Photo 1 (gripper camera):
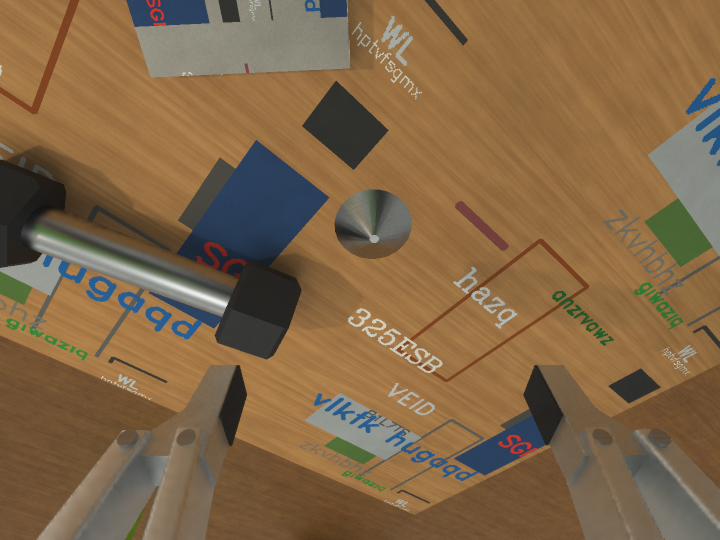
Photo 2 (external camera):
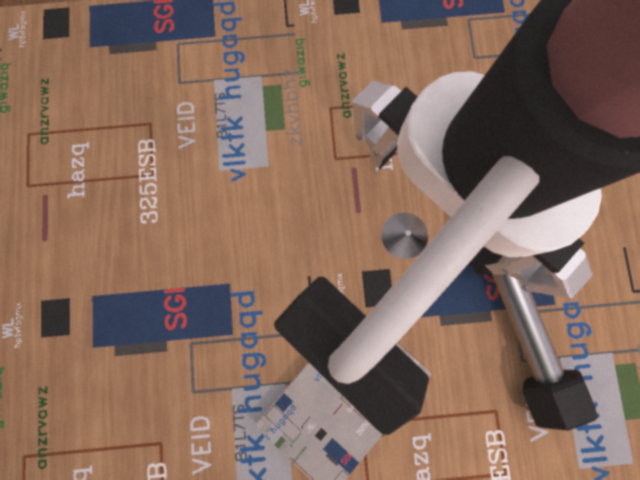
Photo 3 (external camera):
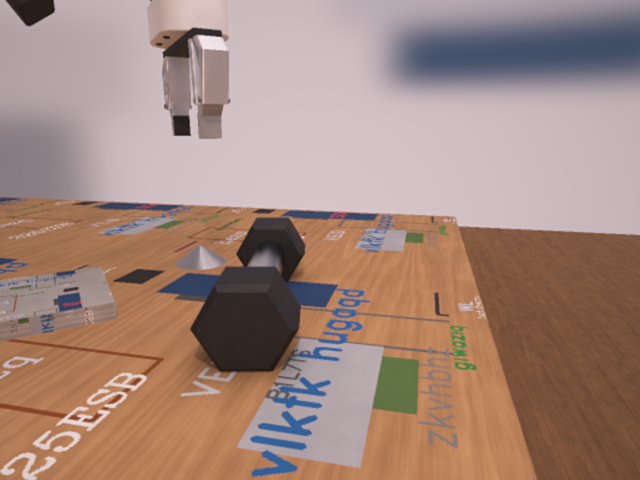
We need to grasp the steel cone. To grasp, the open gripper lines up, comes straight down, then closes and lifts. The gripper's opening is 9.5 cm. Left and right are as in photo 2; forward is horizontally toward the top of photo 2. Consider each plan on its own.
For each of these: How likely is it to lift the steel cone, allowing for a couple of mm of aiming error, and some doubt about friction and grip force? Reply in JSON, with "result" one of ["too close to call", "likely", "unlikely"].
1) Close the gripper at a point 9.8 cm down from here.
{"result": "unlikely"}
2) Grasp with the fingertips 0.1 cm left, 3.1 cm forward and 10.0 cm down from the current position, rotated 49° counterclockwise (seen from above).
{"result": "unlikely"}
